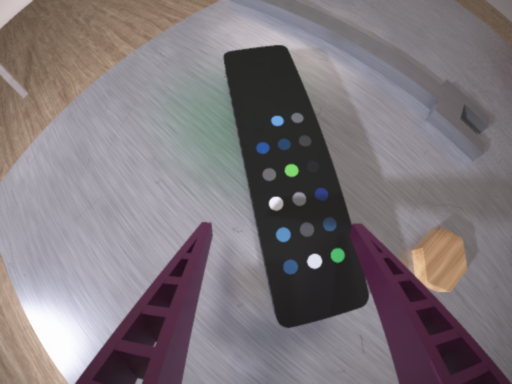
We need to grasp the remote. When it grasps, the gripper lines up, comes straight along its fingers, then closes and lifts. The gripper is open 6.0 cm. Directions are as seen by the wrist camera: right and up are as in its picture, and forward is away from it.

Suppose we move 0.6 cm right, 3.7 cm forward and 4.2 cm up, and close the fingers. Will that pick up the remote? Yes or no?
Yes

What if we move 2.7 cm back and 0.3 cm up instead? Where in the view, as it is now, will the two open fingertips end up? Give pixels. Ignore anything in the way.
[197, 232] and [379, 232]

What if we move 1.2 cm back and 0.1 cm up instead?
[206, 229] and [361, 230]
